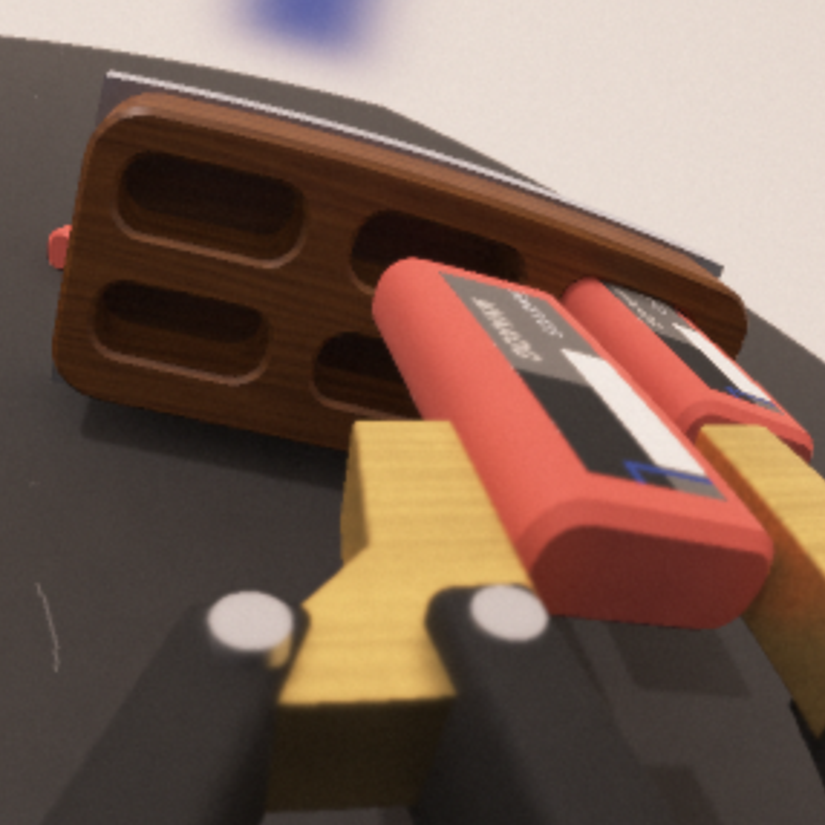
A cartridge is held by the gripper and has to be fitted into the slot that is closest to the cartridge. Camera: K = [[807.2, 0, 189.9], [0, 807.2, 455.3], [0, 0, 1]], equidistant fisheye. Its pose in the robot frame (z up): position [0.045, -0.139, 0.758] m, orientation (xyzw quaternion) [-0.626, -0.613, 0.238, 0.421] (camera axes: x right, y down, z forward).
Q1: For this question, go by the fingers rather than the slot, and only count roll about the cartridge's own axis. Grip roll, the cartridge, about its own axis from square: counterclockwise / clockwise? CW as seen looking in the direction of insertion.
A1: clockwise
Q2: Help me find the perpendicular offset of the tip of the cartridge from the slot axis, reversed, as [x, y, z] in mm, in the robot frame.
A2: [0.2, 1.4, -0.9]
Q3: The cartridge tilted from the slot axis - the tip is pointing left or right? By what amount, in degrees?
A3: left, 2°
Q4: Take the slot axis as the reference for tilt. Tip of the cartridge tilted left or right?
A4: Left
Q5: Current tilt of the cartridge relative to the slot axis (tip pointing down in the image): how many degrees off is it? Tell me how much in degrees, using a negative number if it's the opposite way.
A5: 0
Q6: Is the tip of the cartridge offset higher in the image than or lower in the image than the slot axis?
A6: higher
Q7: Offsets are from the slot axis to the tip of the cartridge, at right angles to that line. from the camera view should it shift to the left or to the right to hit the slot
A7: to the right
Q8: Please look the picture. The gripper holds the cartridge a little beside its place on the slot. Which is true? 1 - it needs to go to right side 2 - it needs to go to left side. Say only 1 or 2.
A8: 1
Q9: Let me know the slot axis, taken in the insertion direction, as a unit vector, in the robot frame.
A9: [-0.98, 0.18, 0.00]
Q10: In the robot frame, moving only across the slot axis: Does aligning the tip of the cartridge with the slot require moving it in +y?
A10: yes
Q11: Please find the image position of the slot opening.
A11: [439, 269]
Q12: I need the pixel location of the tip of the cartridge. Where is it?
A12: [467, 310]
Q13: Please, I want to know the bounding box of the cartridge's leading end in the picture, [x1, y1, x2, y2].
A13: [380, 266, 548, 351]
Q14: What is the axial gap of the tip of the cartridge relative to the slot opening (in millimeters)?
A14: 20 mm
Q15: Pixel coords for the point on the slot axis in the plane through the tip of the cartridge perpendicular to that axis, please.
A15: [474, 319]
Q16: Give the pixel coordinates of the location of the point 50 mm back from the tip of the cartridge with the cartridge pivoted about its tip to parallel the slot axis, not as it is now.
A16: [615, 547]
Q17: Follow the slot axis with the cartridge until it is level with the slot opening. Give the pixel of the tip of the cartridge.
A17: [433, 261]
